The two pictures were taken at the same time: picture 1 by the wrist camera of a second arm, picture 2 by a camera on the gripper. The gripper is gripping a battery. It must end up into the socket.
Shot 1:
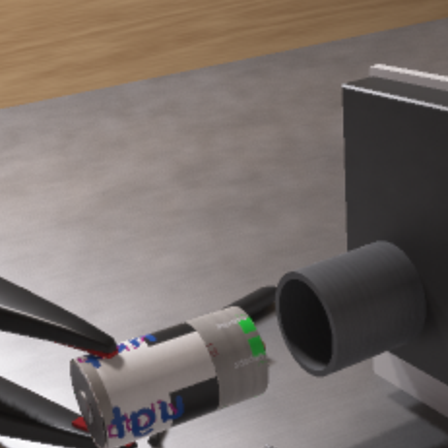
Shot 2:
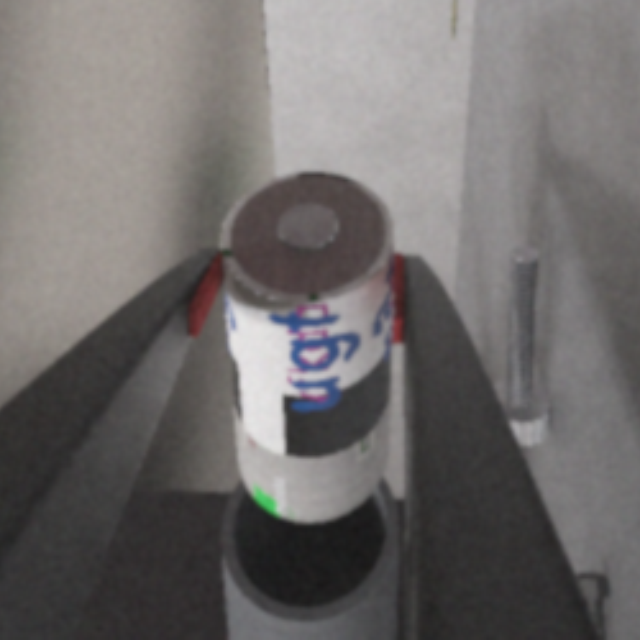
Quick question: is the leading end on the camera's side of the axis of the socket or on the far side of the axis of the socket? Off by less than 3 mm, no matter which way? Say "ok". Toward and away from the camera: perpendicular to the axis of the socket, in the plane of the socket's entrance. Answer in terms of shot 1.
ok

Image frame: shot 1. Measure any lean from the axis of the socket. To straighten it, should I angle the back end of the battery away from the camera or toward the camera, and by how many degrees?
Toward the camera, 2 degrees

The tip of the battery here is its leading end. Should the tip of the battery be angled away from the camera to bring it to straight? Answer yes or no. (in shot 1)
yes

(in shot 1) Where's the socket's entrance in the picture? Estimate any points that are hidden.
x=305, y=325

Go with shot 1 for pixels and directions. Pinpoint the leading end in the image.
x=246, y=350

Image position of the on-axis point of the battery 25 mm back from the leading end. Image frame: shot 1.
x=183, y=372

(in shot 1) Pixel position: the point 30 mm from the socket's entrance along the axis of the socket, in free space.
x=234, y=351

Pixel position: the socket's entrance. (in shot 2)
x=310, y=522

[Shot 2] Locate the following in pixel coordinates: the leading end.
x=314, y=443

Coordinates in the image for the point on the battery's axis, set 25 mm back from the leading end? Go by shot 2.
x=312, y=362

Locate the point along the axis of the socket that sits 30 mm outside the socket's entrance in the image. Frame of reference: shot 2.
x=308, y=428

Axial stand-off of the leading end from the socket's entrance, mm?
25.2 mm

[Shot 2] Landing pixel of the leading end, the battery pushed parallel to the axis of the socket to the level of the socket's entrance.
x=316, y=522

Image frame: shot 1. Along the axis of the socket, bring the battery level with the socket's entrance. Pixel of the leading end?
x=305, y=328
